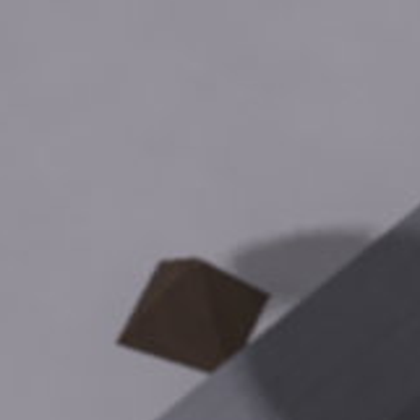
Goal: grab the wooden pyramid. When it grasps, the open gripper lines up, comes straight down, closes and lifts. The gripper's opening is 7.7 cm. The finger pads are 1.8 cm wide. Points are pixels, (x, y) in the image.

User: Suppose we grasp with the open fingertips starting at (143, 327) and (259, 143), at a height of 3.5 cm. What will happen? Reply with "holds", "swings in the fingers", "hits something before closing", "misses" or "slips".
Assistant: misses
